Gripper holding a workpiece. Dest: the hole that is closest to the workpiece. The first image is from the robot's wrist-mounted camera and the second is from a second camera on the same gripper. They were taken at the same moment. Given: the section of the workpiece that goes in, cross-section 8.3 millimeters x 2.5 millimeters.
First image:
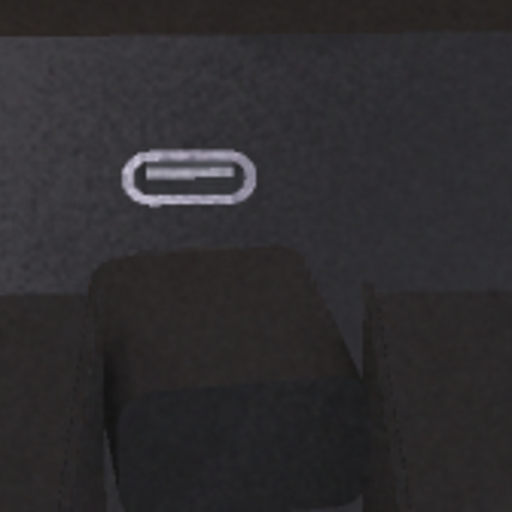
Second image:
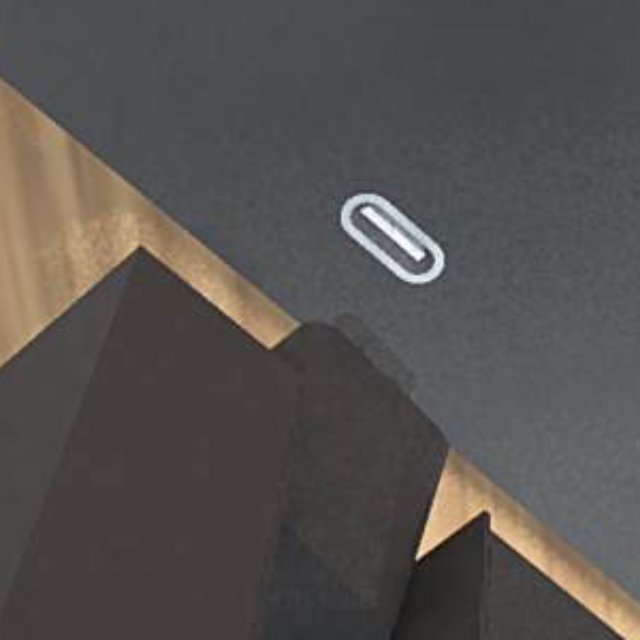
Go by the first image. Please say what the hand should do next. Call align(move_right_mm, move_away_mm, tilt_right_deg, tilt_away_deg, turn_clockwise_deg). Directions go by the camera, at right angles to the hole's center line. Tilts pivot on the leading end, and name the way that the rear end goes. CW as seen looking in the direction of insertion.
align(0.1, 0.9, -8, 6, 0)
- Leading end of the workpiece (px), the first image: (185, 263)
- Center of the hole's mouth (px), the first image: (189, 177)
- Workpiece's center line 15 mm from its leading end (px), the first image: (216, 359)
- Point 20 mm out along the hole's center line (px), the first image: (184, 311)
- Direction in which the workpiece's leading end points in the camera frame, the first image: [-0.15, -0.15, 0.98]
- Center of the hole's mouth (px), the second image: (392, 238)
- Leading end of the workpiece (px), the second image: (375, 352)
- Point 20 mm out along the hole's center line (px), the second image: (380, 384)
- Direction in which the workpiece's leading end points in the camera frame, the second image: [0.14, -0.35, 0.93]
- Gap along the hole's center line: 15 mm
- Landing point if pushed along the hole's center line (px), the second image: (385, 245)
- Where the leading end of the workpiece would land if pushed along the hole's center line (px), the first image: (188, 166)

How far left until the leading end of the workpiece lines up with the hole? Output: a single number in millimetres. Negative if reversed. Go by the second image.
-1

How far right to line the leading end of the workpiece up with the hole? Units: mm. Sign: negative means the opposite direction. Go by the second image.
1
